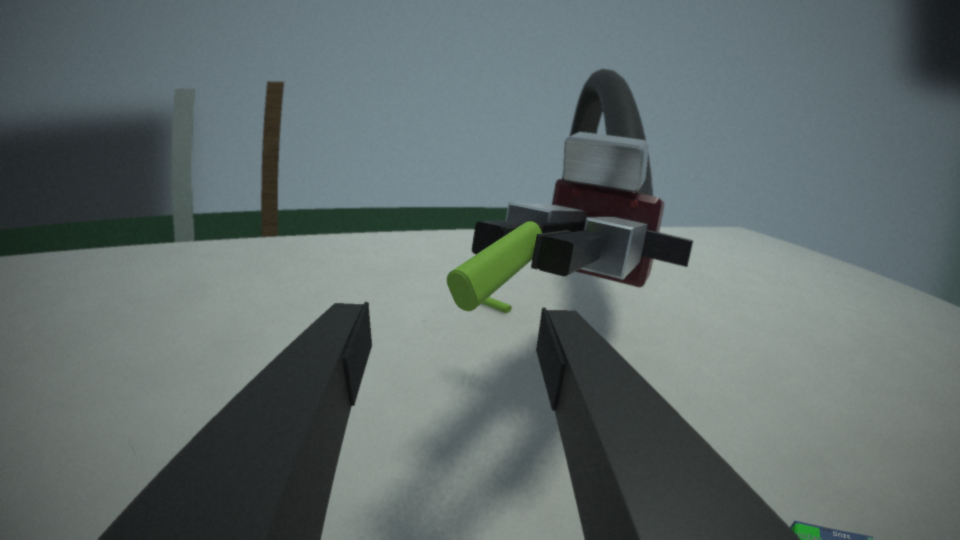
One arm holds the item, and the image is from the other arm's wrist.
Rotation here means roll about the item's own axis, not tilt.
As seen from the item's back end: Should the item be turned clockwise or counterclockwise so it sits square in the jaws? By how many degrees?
counterclockwise, 27.8 degrees

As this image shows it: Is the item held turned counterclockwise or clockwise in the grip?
counterclockwise
